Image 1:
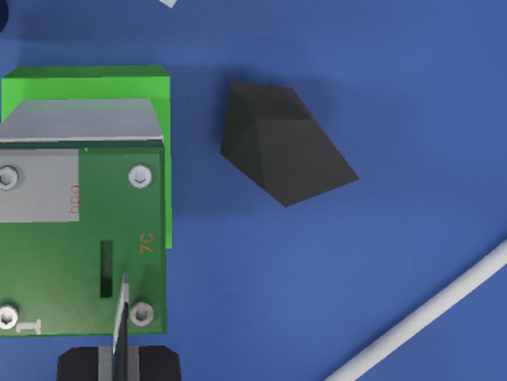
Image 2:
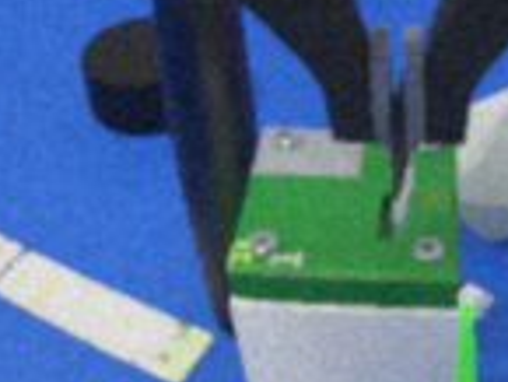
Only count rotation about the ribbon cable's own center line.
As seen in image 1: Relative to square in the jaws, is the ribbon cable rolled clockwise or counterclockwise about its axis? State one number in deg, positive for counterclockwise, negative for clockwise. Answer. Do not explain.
-11
